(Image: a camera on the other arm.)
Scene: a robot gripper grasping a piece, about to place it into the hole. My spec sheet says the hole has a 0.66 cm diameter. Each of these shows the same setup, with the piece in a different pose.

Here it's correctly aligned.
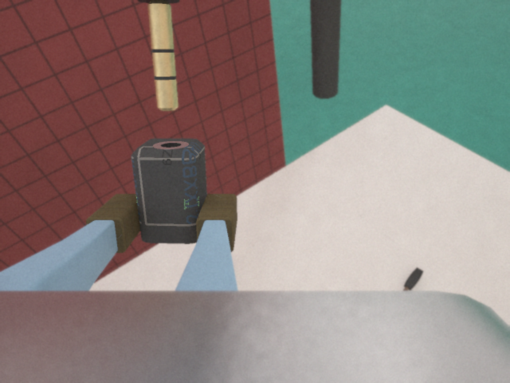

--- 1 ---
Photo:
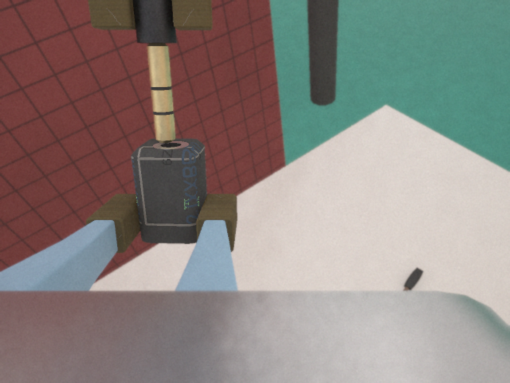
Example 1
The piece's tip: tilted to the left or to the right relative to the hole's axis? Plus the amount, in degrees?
0°

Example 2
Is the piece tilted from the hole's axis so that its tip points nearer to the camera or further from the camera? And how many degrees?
0°

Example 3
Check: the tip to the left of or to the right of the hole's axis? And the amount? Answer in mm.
left, 1.5 mm

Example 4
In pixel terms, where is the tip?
(165, 141)

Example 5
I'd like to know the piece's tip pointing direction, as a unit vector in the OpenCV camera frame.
[0.00, 0.94, 0.35]

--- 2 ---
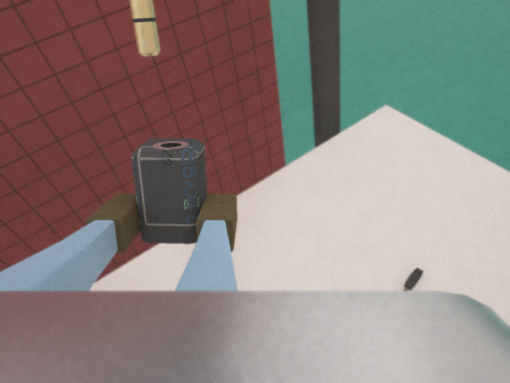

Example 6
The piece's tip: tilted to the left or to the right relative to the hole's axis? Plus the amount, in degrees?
right, 4°

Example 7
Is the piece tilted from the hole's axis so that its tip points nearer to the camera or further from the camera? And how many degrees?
further, 3°

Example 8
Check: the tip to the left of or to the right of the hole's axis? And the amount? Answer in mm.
left, 3.8 mm

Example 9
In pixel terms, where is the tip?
(150, 55)

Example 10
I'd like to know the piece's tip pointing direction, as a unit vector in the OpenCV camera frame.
[0.06, 0.91, 0.42]

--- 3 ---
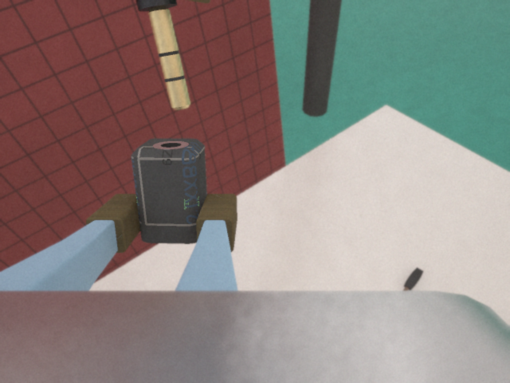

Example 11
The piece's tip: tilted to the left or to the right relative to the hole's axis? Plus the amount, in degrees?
right, 9°

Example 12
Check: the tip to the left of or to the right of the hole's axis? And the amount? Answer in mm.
right, 4.3 mm

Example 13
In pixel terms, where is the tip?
(181, 108)

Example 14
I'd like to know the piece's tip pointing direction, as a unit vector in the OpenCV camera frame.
[0.16, 0.91, 0.38]

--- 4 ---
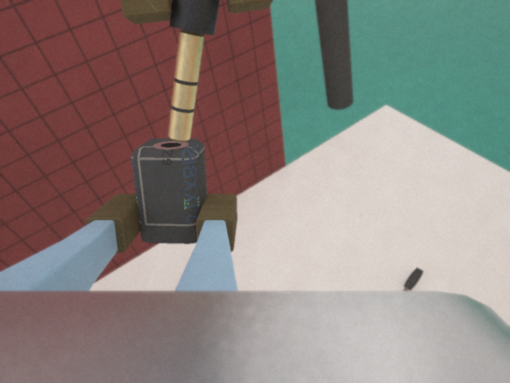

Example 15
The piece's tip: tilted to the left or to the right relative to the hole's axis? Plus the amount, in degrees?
left, 11°

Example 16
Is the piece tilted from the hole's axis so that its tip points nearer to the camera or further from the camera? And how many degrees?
further, 7°

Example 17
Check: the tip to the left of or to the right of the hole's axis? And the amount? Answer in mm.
right, 2.4 mm

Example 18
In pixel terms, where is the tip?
(178, 139)

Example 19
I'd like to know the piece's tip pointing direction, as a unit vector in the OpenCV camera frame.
[-0.20, 0.88, 0.42]
